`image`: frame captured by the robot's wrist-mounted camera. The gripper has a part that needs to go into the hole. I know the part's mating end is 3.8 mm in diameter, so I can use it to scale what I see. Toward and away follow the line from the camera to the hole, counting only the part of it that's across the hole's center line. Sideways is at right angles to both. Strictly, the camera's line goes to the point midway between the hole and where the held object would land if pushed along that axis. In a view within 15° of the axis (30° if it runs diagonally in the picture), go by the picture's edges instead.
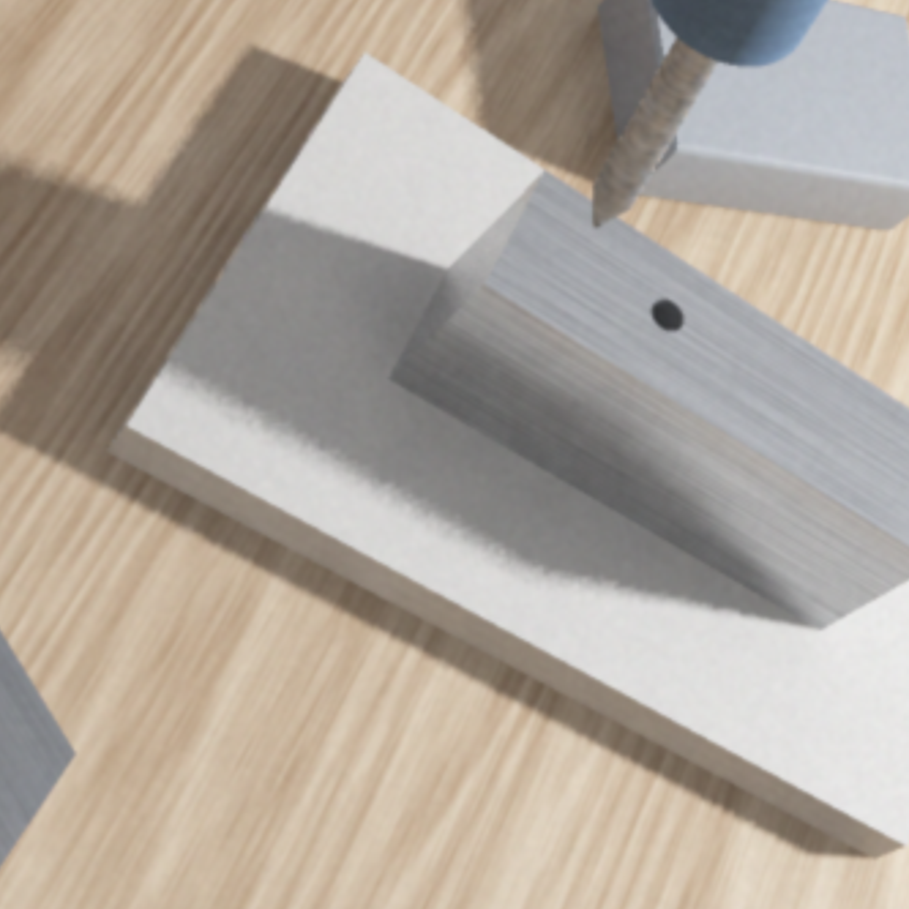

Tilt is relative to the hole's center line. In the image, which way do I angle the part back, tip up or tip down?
Tip up
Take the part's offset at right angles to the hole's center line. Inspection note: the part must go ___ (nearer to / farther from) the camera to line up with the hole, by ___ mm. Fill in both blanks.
Farther from, 29 mm
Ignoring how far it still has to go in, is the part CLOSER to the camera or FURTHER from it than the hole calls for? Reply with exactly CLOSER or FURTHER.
CLOSER
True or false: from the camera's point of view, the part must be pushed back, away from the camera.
True
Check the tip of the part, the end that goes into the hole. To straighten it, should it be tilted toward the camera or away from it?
Toward the camera
